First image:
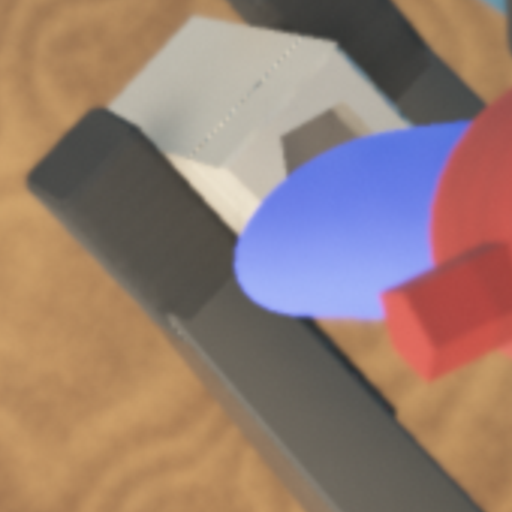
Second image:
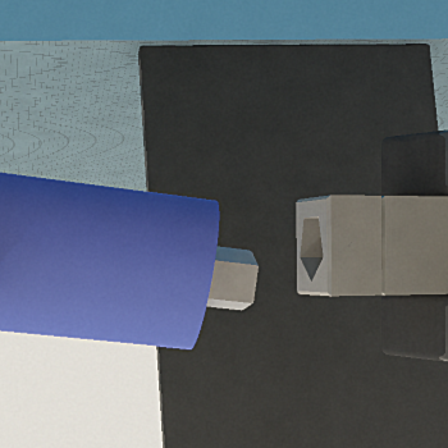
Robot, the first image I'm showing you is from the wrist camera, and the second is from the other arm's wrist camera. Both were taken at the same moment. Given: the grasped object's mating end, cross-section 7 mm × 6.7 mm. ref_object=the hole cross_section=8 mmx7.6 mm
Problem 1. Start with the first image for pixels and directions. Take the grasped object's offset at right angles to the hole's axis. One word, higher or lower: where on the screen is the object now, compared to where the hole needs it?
lower

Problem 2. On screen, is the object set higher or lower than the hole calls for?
lower

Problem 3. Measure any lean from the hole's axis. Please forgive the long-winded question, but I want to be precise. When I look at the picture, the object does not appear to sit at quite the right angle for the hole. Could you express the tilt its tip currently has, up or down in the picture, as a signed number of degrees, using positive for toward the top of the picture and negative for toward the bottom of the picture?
-8°

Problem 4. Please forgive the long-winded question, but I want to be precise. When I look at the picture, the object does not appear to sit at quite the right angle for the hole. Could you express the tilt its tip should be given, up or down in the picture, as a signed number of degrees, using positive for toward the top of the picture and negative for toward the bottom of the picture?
+8°

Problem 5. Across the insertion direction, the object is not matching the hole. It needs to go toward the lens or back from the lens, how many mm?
Back from the lens, 1.7 mm.

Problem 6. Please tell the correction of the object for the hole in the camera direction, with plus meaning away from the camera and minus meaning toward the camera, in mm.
+1.7 mm

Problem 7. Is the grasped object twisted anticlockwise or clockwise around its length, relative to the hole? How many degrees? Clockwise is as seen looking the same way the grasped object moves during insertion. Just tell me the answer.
24° clockwise

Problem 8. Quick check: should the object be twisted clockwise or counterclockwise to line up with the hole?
counterclockwise
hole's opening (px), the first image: (334, 163)
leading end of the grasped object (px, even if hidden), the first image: (331, 222)
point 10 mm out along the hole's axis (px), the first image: (386, 179)
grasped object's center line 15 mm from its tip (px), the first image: (425, 218)
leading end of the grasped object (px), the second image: (250, 281)
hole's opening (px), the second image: (311, 246)
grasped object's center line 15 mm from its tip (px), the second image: (120, 266)
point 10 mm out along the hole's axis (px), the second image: (229, 246)
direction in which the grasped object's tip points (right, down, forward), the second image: [0.95, 0.12, 0.30]
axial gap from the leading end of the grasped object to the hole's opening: 7.6 mm
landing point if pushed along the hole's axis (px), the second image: (311, 280)
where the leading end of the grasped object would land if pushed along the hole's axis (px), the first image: (293, 209)
